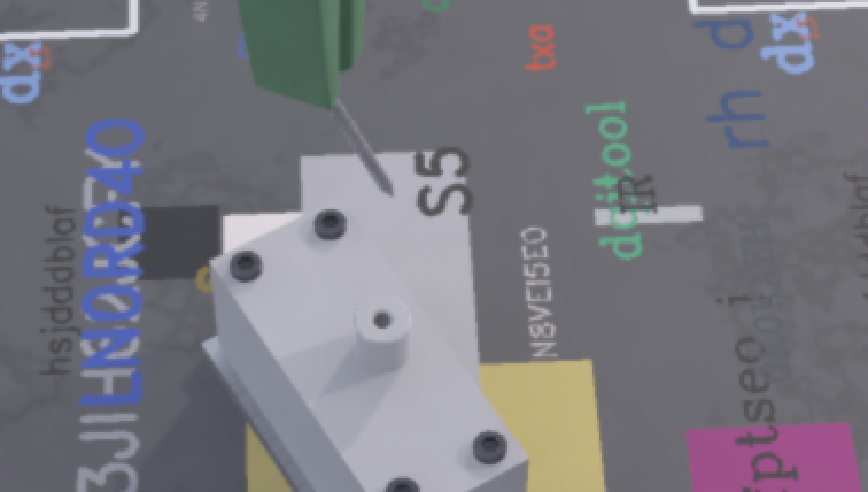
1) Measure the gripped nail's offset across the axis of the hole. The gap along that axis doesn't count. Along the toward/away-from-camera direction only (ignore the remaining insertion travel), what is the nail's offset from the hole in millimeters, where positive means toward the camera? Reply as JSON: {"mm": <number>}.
{"mm": 0.8}
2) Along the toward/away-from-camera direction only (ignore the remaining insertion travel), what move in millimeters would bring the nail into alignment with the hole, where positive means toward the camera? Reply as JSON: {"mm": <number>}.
{"mm": -0.8}
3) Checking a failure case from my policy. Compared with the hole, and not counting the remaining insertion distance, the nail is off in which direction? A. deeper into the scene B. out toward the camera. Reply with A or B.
B
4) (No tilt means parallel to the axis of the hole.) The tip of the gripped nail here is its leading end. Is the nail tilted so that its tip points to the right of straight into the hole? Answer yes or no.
yes
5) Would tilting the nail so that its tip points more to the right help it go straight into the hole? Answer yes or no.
no
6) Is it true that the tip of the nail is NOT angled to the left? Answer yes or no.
yes
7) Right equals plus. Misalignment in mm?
2.3 mm
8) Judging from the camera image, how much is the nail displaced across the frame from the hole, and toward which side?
2.3 mm toward the right
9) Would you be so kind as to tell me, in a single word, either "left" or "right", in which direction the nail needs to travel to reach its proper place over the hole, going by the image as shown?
left
